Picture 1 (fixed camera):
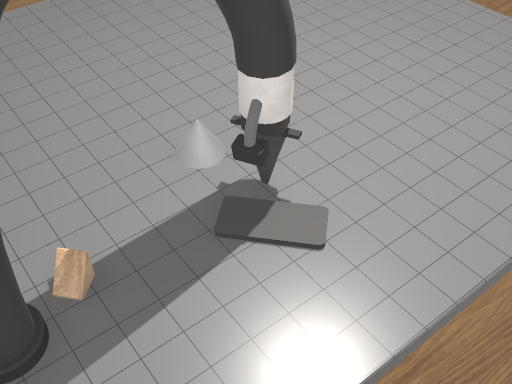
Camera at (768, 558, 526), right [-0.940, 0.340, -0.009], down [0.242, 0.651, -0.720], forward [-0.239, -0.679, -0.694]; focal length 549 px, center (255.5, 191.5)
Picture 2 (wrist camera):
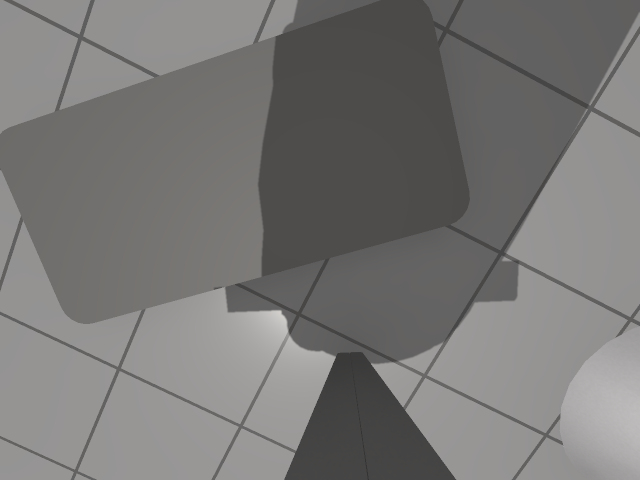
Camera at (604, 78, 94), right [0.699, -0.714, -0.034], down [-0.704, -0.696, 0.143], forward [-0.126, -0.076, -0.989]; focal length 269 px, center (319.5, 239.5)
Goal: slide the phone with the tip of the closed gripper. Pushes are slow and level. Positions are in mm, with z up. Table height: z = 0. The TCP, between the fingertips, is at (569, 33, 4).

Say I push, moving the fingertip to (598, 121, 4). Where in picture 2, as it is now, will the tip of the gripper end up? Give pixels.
(222, 121)

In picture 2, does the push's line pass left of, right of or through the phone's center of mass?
Right of it

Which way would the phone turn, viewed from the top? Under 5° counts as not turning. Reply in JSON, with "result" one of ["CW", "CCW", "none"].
{"result": "CCW"}

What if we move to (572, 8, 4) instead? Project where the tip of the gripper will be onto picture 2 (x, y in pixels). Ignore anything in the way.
(403, 398)
